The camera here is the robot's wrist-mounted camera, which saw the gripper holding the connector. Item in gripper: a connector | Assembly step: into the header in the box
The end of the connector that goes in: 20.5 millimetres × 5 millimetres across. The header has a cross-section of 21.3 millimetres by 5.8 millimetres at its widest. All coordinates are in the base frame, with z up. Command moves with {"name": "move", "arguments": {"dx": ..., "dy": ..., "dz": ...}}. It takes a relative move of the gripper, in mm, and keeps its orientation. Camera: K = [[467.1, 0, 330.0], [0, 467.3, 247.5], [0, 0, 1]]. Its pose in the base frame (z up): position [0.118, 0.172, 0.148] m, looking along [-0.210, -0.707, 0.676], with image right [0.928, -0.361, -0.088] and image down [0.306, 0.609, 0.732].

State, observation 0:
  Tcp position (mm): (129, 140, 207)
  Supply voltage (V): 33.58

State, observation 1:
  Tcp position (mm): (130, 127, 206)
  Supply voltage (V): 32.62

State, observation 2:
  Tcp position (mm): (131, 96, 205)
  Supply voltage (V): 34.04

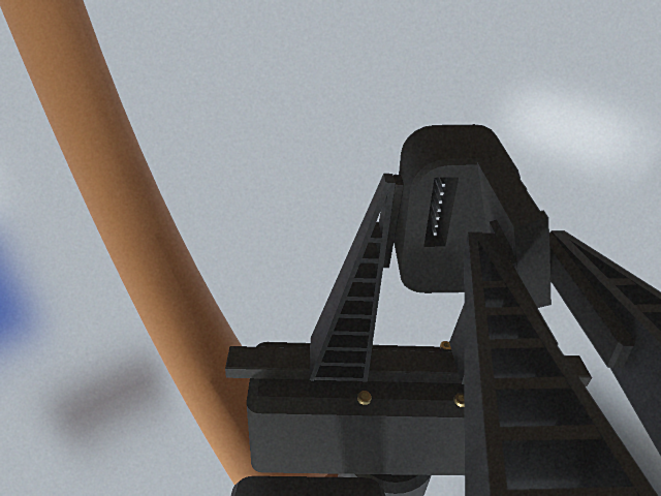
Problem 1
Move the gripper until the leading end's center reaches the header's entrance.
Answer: {"name": "move", "arguments": {"dx": -10, "dy": -9, "dz": 15}}
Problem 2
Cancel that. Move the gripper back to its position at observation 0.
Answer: {"name": "move", "arguments": {"dx": -2, "dy": 44, "dz": 2}}
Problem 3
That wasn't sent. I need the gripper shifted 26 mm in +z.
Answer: {"name": "move", "arguments": {"dx": 0, "dy": 0, "dz": 26}}
